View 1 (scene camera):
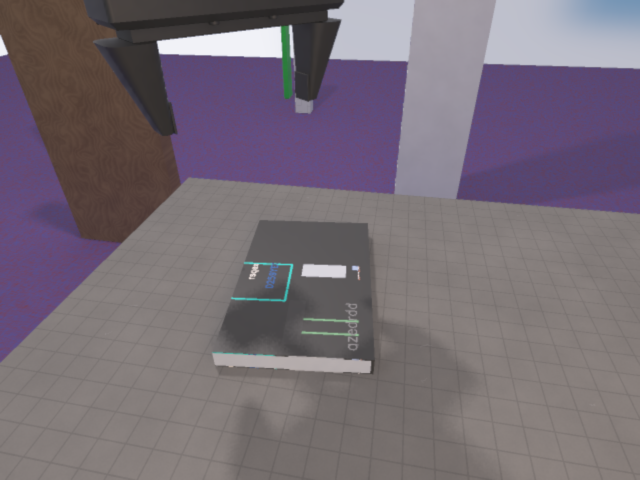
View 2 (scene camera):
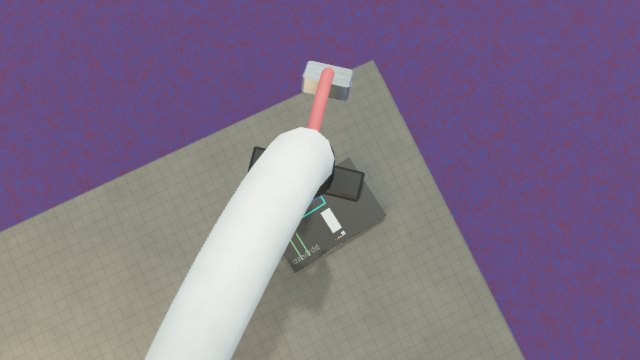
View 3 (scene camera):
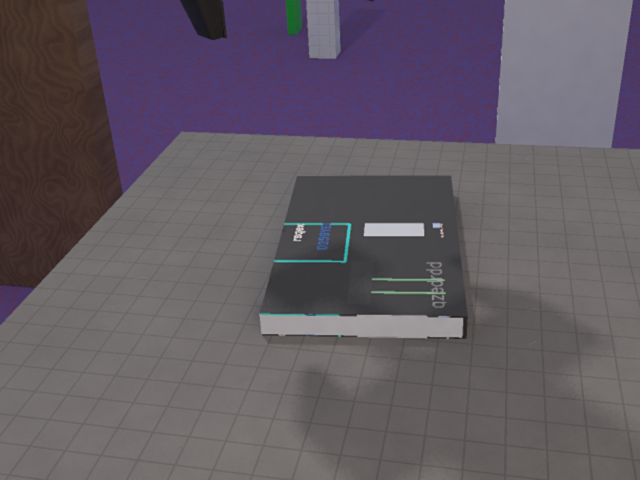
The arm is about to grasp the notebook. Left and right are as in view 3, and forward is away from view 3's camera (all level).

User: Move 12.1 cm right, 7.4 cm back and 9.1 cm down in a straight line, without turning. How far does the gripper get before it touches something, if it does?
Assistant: All the way
